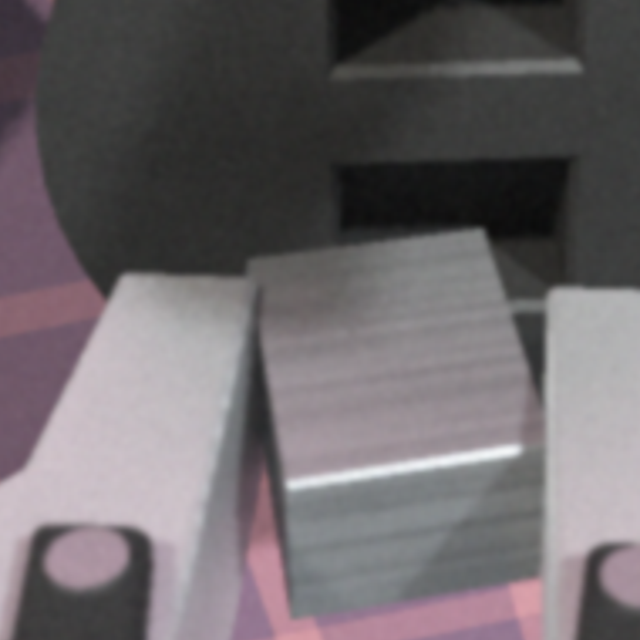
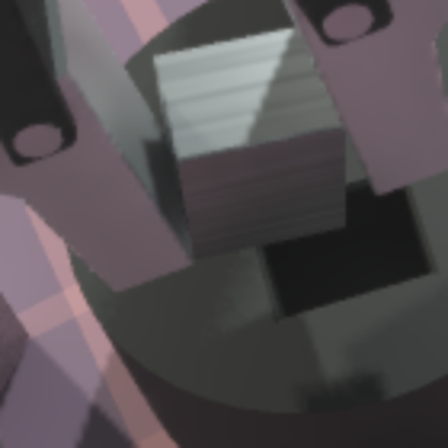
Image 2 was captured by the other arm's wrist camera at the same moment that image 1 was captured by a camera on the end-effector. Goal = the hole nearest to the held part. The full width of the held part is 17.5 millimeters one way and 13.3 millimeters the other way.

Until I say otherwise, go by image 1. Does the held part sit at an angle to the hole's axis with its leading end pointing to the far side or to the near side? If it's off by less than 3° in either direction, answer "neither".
near side
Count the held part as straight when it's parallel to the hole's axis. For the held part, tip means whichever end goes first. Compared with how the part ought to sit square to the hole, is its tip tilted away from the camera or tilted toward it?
Toward it
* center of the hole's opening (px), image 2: (340, 243)
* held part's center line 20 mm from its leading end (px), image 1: (416, 519)
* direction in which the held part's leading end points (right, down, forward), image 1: [-0.22, -0.51, 0.83]
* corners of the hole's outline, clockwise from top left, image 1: (339, 170), (571, 162), (564, 304), (341, 313)
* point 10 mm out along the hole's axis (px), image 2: (326, 198)
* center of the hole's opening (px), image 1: (454, 239)
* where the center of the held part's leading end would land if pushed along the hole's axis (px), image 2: (275, 244)
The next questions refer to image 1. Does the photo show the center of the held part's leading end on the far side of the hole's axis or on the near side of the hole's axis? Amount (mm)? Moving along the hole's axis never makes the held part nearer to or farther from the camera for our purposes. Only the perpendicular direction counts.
near side, 3.0 mm
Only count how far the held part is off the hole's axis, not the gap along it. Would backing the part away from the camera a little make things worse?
No
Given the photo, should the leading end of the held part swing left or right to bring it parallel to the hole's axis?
right
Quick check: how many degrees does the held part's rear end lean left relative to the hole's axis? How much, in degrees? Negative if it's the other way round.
-7.9
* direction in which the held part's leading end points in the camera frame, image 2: [-0.08, 0.56, 0.83]
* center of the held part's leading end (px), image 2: (256, 194)
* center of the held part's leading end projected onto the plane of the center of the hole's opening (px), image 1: (362, 217)
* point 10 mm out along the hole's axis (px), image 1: (463, 321)
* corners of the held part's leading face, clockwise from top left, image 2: (170, 162), (317, 131), (345, 227), (193, 261)
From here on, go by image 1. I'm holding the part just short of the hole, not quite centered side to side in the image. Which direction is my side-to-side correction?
Rightward.
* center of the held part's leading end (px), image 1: (365, 308)
